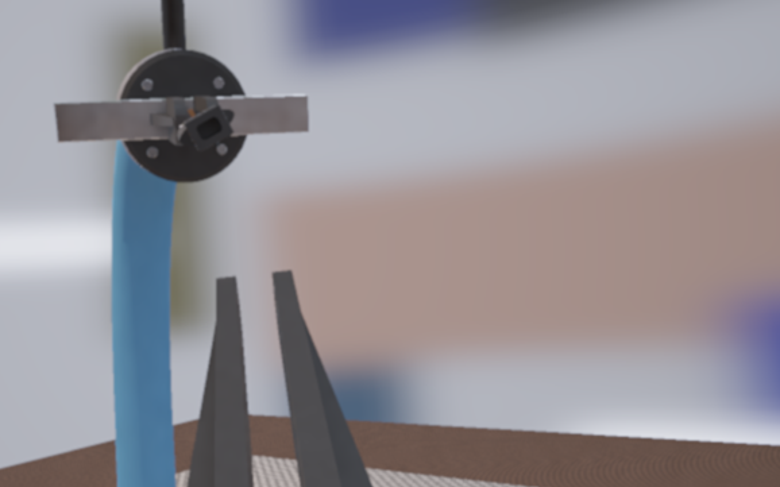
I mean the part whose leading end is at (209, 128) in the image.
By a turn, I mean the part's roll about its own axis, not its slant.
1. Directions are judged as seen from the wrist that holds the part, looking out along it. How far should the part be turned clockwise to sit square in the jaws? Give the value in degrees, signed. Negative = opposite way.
-26

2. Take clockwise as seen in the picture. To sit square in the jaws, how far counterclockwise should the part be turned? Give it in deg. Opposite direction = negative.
-26

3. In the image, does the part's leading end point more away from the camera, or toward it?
Toward
